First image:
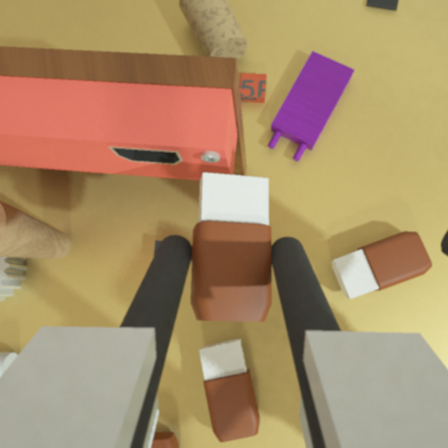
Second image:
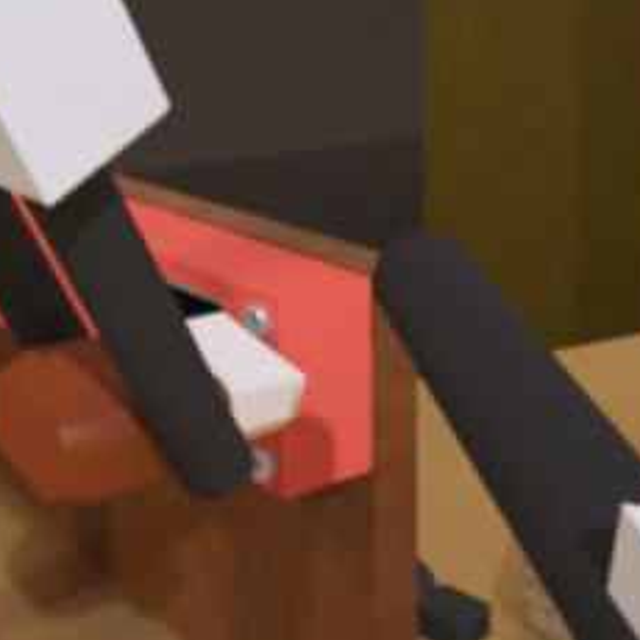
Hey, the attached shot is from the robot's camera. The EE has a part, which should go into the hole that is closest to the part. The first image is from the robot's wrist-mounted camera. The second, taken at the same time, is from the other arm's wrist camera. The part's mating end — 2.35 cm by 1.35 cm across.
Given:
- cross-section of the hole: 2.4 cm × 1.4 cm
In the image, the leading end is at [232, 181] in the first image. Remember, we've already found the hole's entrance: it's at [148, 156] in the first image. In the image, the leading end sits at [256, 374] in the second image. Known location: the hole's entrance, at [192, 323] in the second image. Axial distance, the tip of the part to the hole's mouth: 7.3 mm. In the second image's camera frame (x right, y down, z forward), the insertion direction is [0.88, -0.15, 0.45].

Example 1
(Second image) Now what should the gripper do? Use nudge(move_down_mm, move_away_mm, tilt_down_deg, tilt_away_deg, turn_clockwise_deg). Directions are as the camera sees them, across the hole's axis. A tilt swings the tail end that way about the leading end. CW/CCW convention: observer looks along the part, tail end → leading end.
nudge(-12.8, 30.2, 1, 6, -16)
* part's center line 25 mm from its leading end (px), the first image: [231, 248]
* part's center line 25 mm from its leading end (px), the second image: [148, 402]
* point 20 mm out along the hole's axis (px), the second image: [110, 343]
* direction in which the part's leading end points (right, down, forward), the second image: [0.84, -0.11, 0.53]
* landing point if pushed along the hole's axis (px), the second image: [288, 365]
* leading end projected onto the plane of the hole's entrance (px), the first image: [234, 162]
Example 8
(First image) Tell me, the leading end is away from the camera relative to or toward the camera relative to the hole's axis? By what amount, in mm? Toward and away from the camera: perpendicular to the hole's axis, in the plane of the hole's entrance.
7 mm toward
